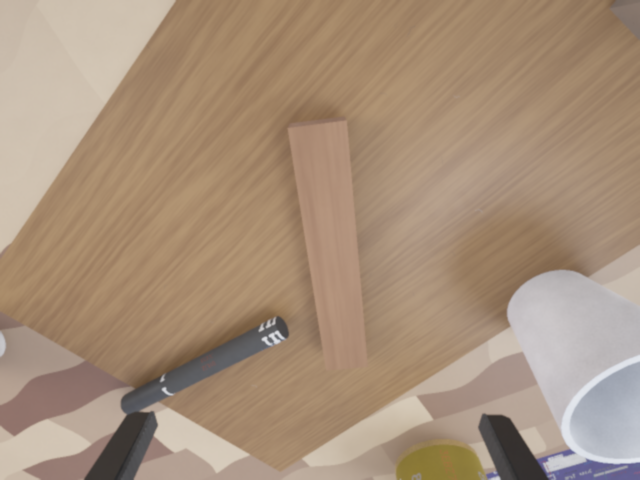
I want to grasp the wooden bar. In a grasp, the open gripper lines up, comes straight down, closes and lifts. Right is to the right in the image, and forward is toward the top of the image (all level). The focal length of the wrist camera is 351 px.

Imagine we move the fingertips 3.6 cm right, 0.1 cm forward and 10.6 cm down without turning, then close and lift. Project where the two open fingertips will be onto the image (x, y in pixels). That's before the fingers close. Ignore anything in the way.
(290, 258) and (468, 260)

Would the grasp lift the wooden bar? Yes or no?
Yes

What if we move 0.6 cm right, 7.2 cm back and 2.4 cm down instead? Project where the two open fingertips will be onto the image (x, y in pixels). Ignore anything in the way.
(221, 472) and (442, 474)

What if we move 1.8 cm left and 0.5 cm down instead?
(110, 404) and (421, 406)

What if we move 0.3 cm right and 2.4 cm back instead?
(179, 463) and (475, 465)
